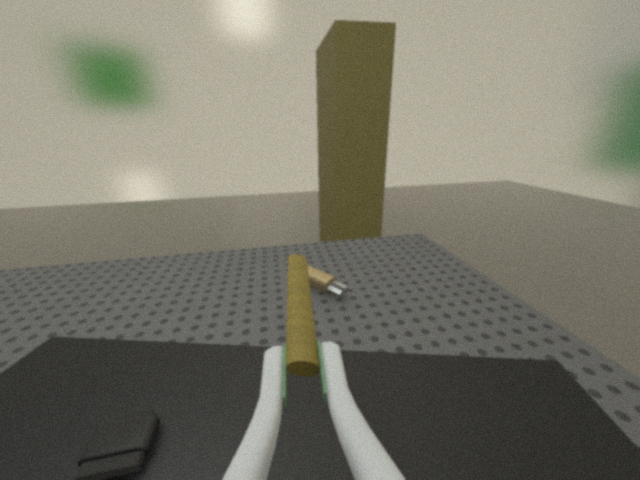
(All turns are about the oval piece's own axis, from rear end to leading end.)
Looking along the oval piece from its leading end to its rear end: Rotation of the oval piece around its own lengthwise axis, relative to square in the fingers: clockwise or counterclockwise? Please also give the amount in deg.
18° counterclockwise
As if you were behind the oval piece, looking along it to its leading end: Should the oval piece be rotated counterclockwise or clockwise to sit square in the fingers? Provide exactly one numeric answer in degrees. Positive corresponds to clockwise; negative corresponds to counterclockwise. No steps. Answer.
-18
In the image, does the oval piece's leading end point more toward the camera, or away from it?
away
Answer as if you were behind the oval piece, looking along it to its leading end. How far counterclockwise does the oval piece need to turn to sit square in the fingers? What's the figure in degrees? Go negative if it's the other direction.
18
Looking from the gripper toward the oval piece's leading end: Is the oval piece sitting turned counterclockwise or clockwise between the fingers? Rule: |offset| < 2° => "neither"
clockwise
